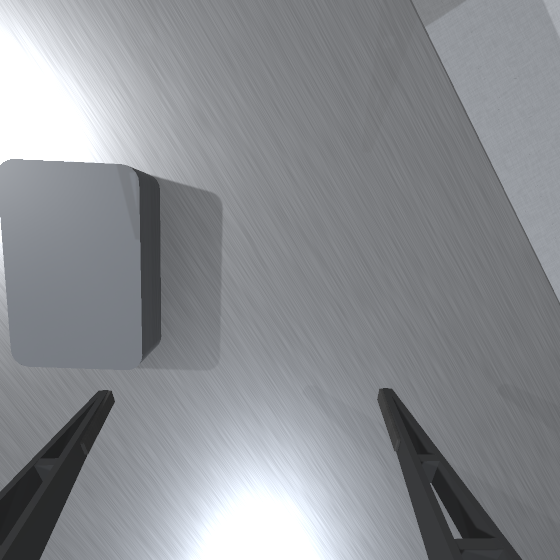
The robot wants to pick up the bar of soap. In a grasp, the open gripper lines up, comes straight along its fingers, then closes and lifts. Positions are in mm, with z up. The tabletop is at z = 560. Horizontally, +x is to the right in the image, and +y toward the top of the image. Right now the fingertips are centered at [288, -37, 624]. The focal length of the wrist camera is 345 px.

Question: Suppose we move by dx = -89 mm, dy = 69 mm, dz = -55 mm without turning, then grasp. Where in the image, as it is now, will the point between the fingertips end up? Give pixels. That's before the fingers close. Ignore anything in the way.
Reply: [69, 207]

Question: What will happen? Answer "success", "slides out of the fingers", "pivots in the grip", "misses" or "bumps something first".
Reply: success

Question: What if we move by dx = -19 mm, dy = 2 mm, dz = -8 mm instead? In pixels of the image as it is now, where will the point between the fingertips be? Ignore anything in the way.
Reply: [198, 380]

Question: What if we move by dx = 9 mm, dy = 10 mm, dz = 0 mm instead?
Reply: [270, 367]

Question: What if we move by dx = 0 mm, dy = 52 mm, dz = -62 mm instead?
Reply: [254, 242]

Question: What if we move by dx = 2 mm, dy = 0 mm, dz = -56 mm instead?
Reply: [259, 342]

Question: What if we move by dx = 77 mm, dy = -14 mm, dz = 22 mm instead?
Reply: [492, 469]

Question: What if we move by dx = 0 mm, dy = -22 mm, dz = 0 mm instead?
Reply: [247, 450]

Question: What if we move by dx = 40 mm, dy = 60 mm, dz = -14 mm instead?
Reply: [354, 225]

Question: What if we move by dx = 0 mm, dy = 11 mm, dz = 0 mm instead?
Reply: [246, 366]
